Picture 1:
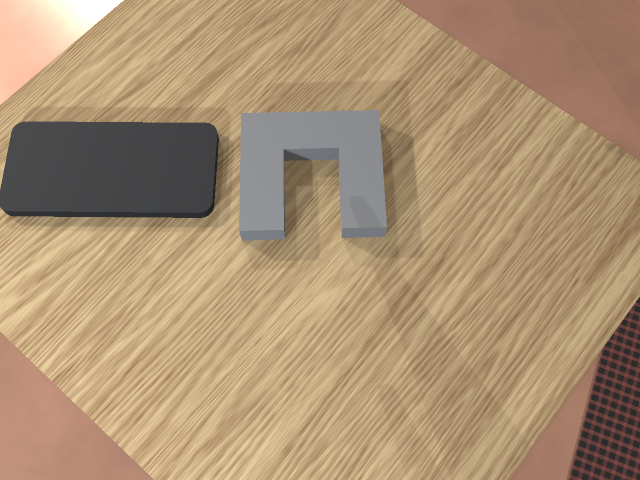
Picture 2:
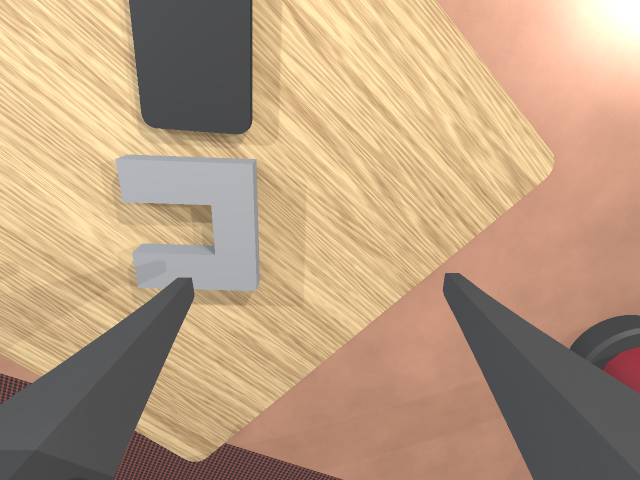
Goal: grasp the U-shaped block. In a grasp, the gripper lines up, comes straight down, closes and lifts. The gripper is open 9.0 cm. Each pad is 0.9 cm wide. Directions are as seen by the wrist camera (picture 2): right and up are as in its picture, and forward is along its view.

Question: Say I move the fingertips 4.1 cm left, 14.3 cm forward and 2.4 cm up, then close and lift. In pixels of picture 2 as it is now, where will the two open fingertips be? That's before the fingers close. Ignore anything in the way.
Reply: [204, 229] and [324, 228]

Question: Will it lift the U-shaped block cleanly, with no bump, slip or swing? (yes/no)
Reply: yes
